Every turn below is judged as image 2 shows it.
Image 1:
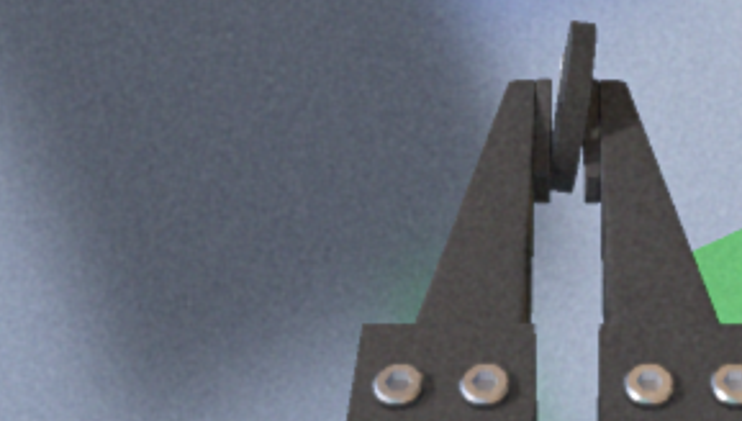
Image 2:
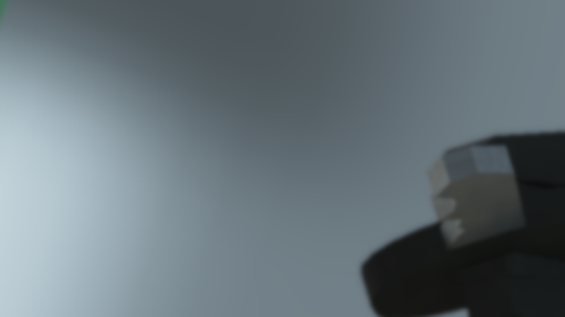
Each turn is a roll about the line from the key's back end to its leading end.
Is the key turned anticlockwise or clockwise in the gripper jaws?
anticlockwise
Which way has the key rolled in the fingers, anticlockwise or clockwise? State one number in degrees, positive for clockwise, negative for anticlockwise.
-9
